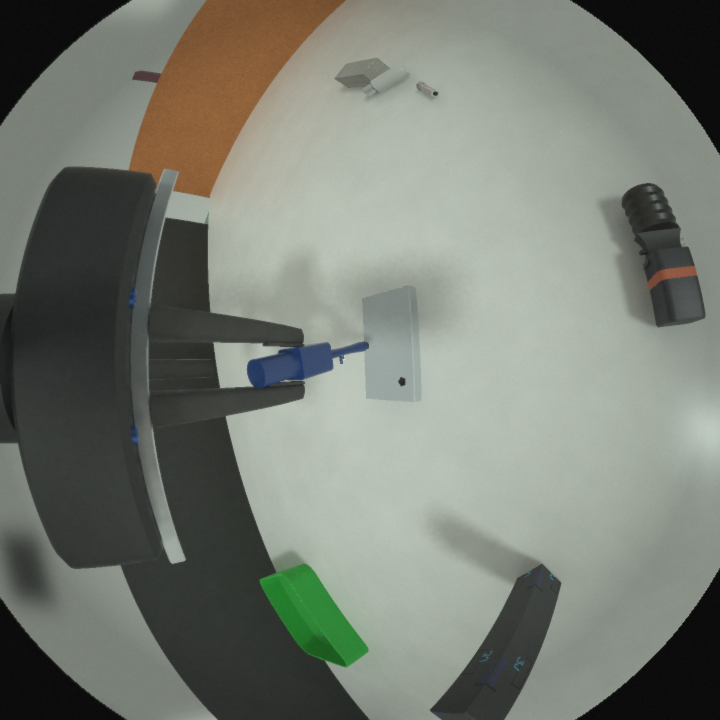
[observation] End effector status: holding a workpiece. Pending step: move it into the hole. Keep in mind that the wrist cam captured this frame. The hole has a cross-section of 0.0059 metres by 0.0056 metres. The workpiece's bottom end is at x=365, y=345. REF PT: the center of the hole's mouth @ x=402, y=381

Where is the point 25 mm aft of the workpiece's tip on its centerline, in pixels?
x=338, y=352
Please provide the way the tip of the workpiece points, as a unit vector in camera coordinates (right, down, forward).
[0.57, -0.18, 0.80]
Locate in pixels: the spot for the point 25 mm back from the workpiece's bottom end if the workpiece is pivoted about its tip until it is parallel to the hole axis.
x=331, y=344
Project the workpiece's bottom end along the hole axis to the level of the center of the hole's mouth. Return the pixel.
x=386, y=346
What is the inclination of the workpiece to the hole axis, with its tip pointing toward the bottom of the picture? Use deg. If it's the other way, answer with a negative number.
-10
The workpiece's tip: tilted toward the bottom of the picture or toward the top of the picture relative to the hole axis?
Up
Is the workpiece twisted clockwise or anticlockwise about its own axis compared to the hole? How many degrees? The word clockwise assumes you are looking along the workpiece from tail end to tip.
Hard to tell from this view: somewhere between 29° clockwise and 5° anticlockwise. A closer look or another angle would help.
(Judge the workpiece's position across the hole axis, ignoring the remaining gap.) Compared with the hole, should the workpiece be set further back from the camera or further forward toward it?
Further forward
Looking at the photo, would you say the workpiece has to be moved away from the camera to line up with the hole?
No
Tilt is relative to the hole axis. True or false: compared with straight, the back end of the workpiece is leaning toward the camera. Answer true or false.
true
